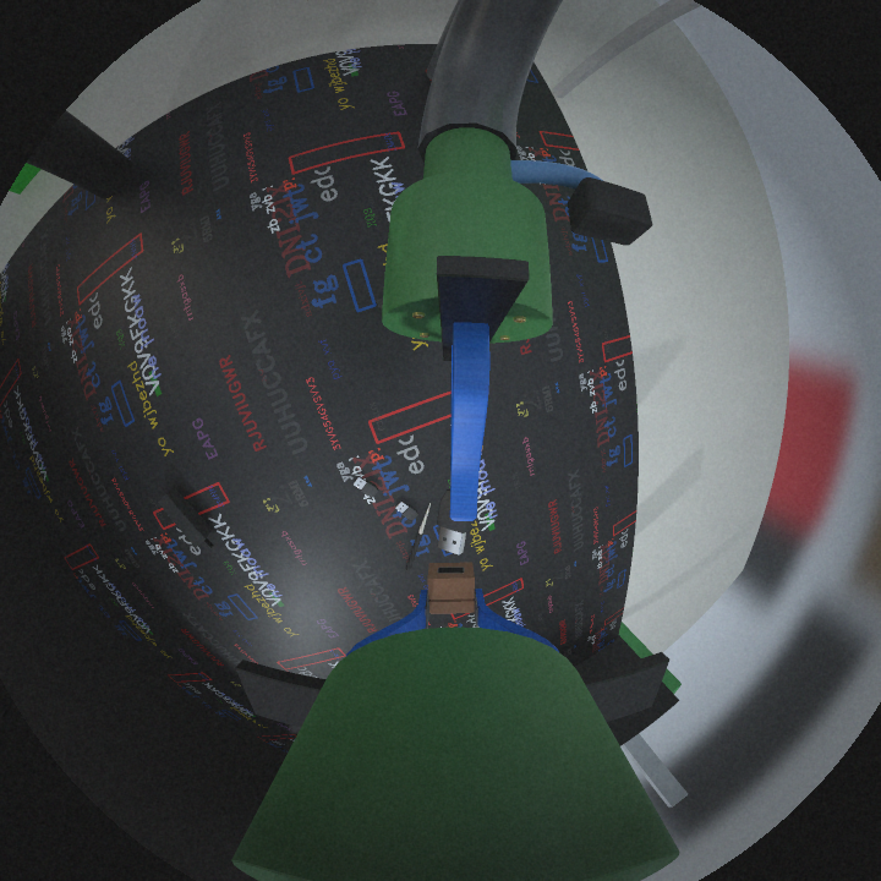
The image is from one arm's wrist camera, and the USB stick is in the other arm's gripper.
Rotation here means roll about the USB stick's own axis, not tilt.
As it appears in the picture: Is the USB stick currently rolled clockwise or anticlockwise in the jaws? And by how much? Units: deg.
Clockwise, 29.6 deg
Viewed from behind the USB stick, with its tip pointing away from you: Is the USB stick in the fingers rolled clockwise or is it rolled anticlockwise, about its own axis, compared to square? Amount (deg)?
Clockwise, 29.6 deg
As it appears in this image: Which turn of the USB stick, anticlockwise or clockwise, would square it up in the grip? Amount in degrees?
Anticlockwise, 29.6 deg
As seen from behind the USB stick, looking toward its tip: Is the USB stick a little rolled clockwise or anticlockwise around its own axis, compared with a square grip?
Clockwise
